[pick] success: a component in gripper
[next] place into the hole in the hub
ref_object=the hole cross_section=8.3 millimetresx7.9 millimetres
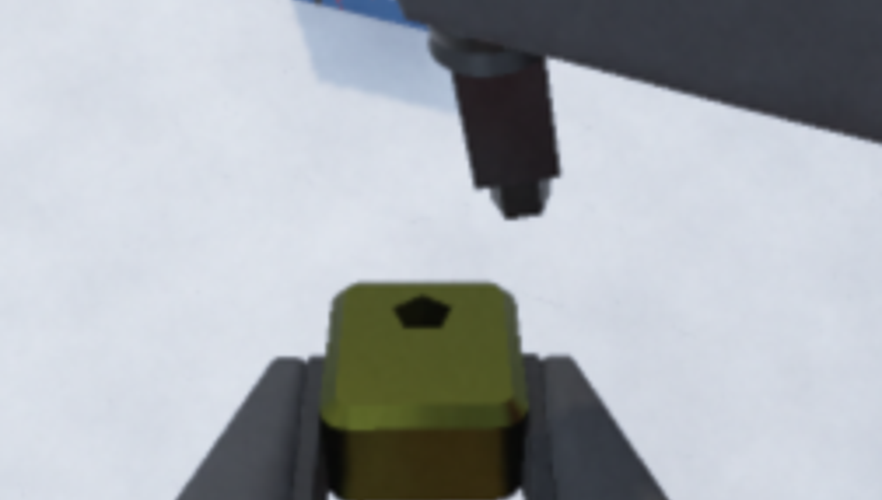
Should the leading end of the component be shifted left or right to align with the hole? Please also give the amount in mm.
12.1 mm left

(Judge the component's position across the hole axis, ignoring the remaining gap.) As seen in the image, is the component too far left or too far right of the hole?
Too far right

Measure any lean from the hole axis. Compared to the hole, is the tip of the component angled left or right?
Right.

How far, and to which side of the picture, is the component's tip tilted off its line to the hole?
11° to the right

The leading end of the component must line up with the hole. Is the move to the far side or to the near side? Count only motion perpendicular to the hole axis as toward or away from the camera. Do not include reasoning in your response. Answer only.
far side

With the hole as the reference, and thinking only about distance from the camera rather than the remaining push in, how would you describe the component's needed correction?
Further from the camera

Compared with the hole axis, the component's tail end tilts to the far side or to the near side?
near side
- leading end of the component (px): (522, 203)
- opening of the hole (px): (422, 313)
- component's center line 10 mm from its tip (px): (510, 126)
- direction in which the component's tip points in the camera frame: [0.12, 0.69, 0.72]
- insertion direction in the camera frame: [-0.06, 0.74, 0.66]
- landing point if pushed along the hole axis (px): (513, 366)
